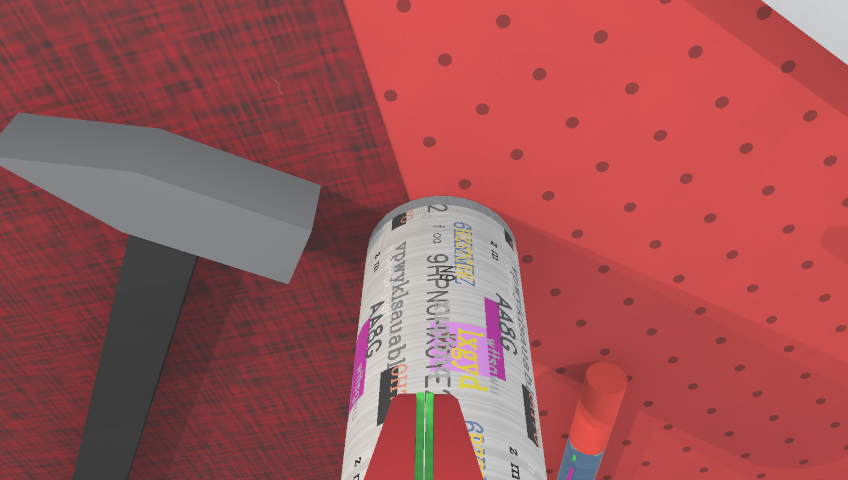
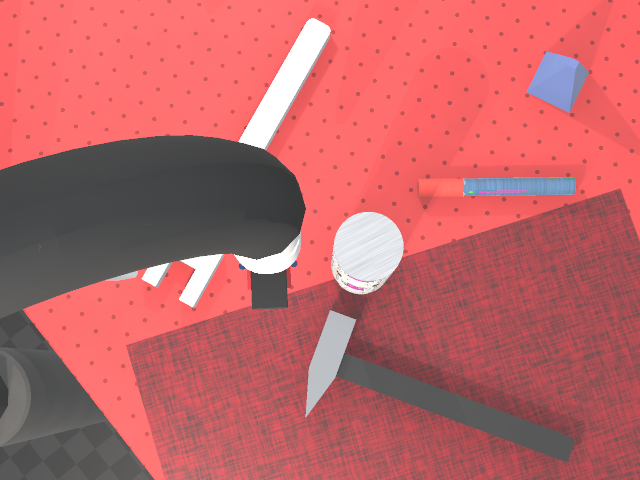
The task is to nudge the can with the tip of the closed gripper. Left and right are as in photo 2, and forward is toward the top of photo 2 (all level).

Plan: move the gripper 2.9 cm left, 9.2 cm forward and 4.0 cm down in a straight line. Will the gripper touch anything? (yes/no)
no
